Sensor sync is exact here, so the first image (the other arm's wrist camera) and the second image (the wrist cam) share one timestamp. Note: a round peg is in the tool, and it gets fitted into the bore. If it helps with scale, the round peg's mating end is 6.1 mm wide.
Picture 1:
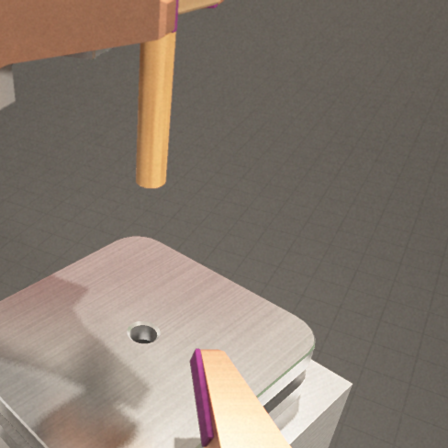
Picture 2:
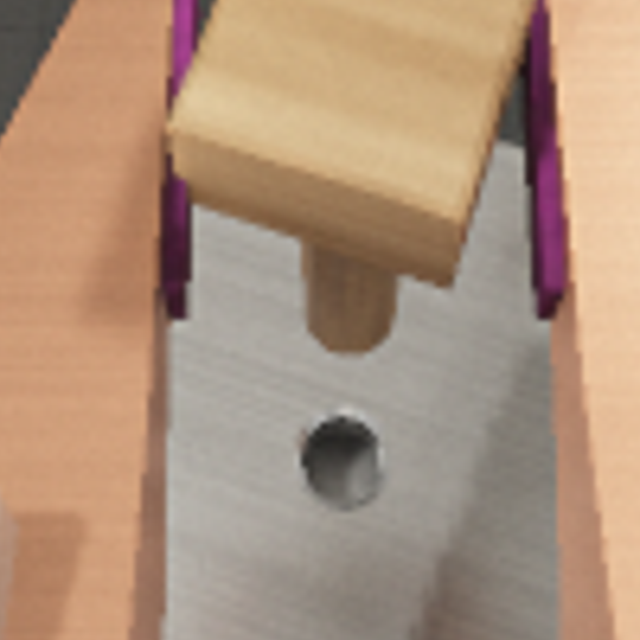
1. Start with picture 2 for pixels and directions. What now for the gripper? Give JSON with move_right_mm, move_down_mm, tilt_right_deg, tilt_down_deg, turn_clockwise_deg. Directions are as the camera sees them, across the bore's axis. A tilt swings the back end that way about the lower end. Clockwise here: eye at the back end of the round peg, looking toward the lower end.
{"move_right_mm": 0.0, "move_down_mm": -0.1, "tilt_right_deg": 0, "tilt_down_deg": 0, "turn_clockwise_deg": 0}
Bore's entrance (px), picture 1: [143, 332]
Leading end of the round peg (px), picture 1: [150, 182]
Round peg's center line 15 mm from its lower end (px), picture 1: [154, 110]
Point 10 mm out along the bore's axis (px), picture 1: [145, 301]
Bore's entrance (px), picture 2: [343, 457]
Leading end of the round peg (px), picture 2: [349, 310]
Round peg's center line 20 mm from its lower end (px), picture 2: [354, 206]
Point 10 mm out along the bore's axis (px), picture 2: [344, 428]
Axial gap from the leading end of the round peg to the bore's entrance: 41.7 mm
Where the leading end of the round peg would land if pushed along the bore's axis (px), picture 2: [343, 459]
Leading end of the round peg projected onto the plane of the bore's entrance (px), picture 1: [143, 332]
